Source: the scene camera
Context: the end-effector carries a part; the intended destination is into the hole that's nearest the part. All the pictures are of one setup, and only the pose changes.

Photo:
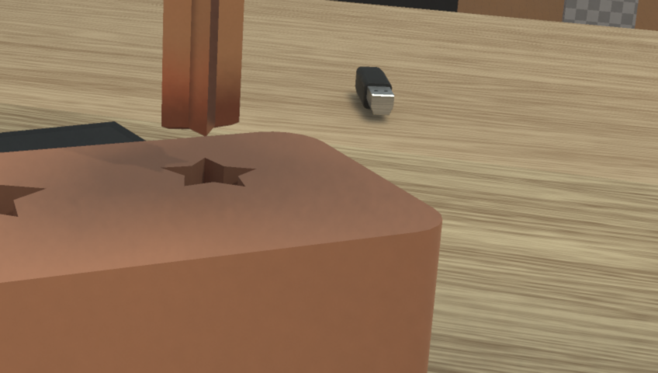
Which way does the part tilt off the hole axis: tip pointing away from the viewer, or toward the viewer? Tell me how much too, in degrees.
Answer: Away, 7°

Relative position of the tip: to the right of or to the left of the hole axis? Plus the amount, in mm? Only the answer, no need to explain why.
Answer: Left, 3 mm

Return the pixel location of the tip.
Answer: (197, 122)

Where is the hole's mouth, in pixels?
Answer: (210, 173)

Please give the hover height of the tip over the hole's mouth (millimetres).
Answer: 11 mm

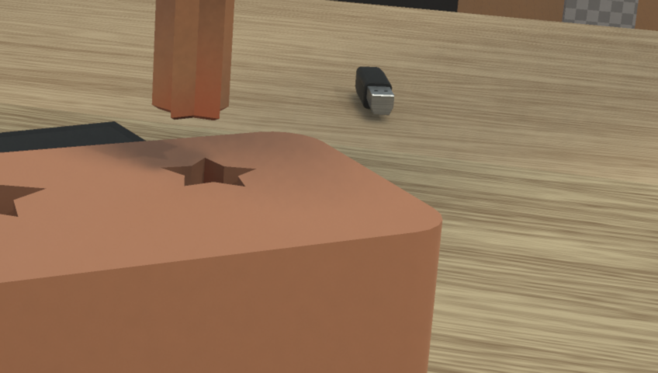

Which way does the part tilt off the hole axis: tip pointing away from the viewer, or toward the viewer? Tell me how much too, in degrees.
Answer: 0°

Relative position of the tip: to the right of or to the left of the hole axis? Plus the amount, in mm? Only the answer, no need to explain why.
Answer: Left, 4 mm

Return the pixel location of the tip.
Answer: (191, 112)

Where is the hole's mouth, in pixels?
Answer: (210, 173)

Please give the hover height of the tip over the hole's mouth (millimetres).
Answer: 12 mm

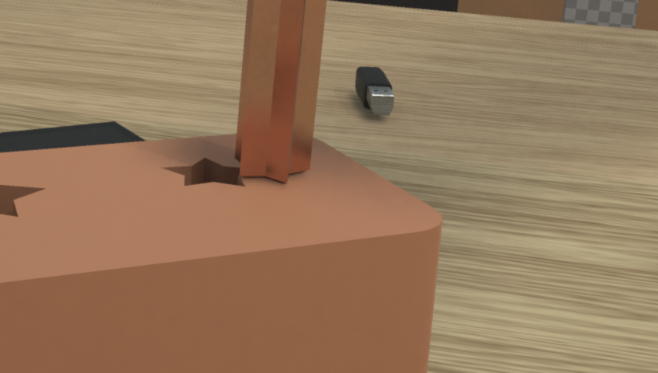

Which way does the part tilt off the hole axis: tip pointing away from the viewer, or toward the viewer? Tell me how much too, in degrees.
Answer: Away, 4°

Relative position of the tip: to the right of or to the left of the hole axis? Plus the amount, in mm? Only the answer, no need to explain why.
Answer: Right, 12 mm

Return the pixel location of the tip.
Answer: (269, 171)

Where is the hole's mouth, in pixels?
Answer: (210, 173)

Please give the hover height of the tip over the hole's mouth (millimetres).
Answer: 1 mm

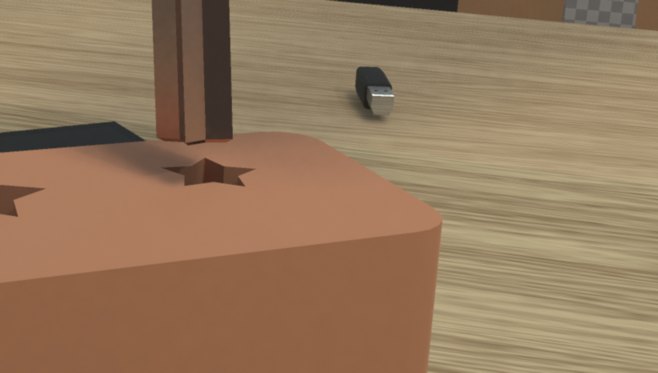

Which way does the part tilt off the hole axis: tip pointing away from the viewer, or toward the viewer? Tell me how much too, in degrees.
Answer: Toward, 8°

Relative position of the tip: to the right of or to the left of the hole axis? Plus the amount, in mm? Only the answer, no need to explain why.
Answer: Left, 3 mm

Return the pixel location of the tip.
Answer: (198, 140)

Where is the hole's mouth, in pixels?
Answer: (210, 173)

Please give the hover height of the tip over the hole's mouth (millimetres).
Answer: 8 mm

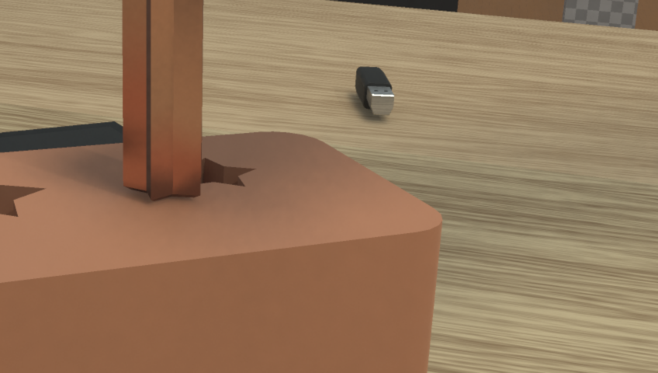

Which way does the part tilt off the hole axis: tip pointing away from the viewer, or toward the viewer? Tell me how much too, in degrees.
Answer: Away, 1°

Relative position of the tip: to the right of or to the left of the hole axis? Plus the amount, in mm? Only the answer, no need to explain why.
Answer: Left, 9 mm

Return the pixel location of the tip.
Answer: (166, 190)

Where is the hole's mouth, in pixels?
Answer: (210, 173)

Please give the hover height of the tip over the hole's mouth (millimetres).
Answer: 1 mm
